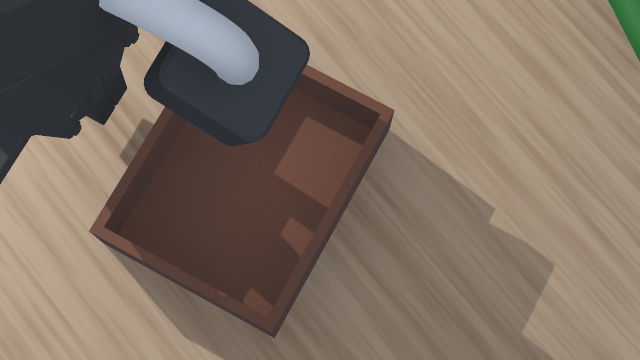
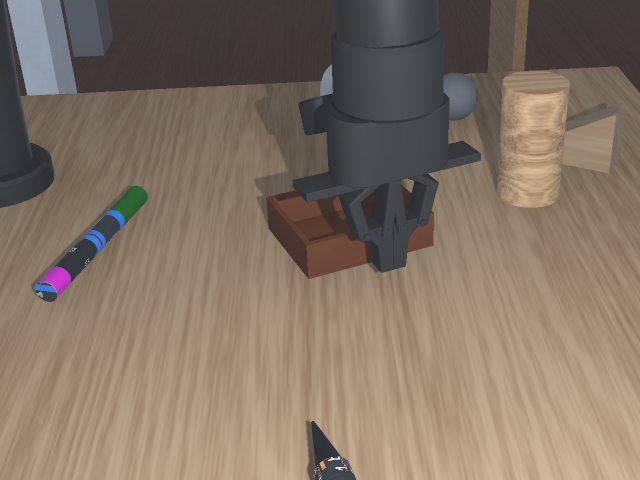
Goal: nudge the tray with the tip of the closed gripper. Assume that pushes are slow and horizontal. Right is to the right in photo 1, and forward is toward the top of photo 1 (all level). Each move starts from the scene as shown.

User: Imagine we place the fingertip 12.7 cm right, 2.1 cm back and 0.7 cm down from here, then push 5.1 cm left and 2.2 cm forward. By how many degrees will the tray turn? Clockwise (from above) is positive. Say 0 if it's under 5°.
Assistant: -27

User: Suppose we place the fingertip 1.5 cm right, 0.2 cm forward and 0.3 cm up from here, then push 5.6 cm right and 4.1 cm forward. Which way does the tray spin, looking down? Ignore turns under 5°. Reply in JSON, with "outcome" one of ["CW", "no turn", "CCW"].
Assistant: {"outcome": "CW"}

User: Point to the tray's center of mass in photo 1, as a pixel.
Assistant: (247, 180)
